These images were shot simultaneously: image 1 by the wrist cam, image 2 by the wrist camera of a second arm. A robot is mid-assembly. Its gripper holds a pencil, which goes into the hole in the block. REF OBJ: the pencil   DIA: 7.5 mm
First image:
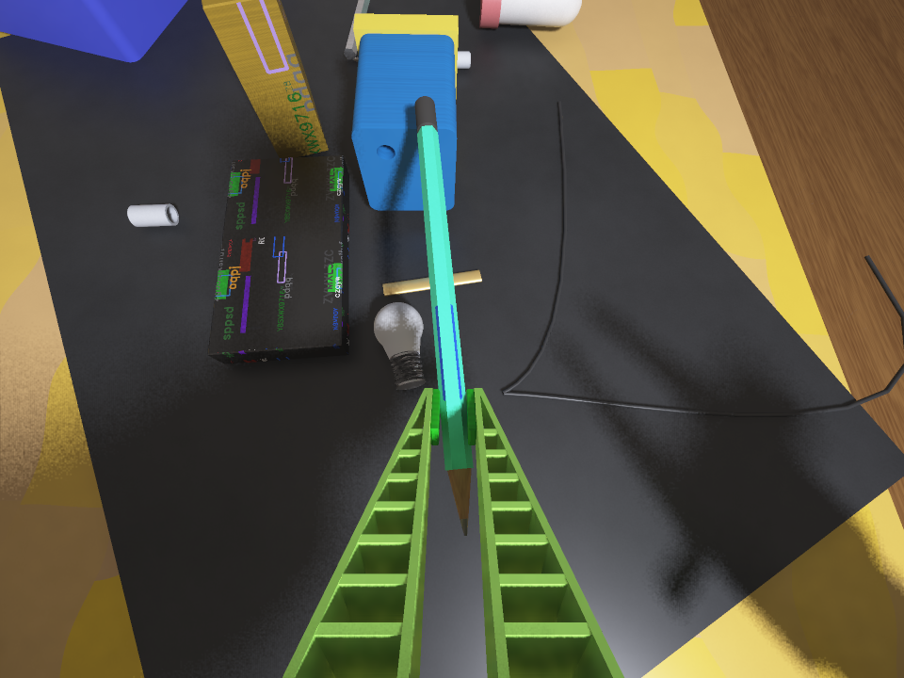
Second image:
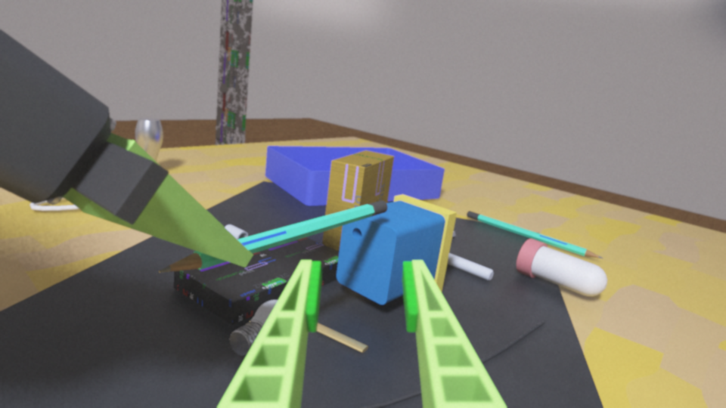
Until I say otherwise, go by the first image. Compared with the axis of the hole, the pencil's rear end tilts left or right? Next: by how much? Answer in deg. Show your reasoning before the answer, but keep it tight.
Leading end at [424, 103]
50 mm back along its center line: [435, 214]
If it were straight, that would be at [423, 214]
The difference has a component of 11.3 px right
At about 3.01 px/mm, that's 11.3 / 3.01 = 3.8 mm
Its rear end leans asin(3.8 / 50) = 4° that way, so its leading end points left
So: right, 4 deg
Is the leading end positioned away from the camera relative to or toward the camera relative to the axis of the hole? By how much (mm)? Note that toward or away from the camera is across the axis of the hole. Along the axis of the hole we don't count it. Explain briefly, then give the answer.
The first image: leading end at [424, 103], hole at [385, 152]
The second image: leading end at [383, 206], hole at [357, 233]
Let g be the gap along the axis, d the offset away from the first image's camera, and s the offset to the right in the first image
s ≈ 14.8 mm
In the first image it looks -18.4 mm out along the axis: 0.71 g + 0.7 d - 0.04 s = -18.4
In the second image it looks -11.7 mm across the axis (down is positive): 0.8 d + 0.6 s = -11.7
Solving: g = 0.3 mm, d = -25.7 mm
So: toward, 25.7 mm
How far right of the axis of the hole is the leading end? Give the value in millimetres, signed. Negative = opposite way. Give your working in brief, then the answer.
Leading end at [424, 103], hole at [385, 152]
Gap along the axis ≈ 0.4 mm
Pushed straight in, it lands at [424, 102]
Its miss has a component of 37.2 px right
Scale that way ≈ 2.51 px/mm
Offset = 37.2 / 2.51 = 14.8 mm
So: 14.8
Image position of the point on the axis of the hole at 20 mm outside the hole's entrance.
[384, 190]
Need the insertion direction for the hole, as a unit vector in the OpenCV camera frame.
[-0.02, -0.94, 0.33]
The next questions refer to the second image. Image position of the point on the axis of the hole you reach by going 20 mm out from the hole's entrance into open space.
[335, 239]
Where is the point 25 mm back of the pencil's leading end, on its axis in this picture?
[358, 213]
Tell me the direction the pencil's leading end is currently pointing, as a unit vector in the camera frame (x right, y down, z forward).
[0.59, -0.15, 0.79]
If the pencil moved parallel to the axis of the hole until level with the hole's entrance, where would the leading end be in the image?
[383, 206]
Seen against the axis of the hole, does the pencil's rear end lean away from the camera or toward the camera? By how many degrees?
toward, 4 deg
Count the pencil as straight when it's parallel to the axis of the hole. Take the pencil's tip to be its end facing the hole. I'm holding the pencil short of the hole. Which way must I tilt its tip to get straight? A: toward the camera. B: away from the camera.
A
